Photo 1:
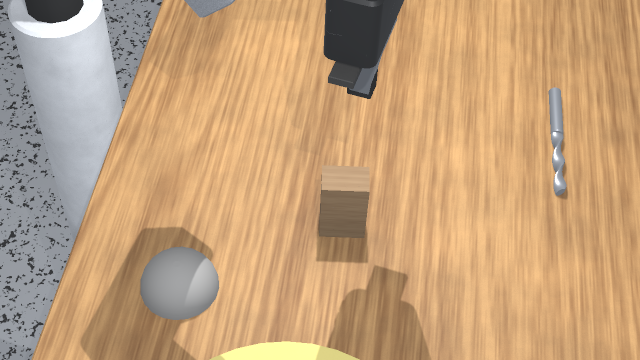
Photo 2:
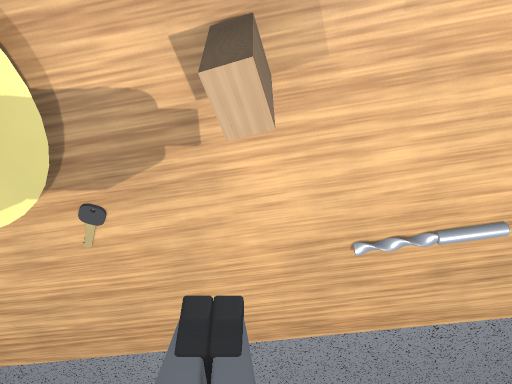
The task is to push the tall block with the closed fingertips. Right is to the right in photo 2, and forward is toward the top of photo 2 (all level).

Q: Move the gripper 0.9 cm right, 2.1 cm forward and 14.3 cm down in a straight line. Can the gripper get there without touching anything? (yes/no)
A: no
